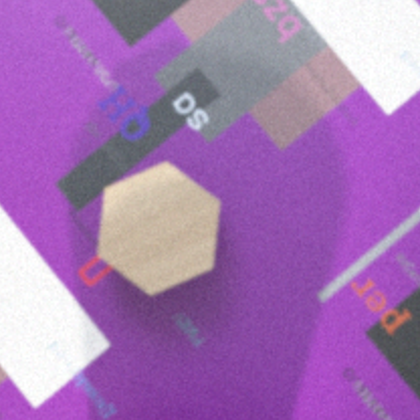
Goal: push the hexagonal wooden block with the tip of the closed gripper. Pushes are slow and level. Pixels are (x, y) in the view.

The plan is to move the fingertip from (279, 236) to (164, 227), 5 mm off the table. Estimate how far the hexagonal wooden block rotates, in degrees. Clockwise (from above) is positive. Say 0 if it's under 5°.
0

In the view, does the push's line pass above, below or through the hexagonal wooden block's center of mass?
Through it

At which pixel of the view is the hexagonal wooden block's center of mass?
(160, 227)

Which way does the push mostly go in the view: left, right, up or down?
left
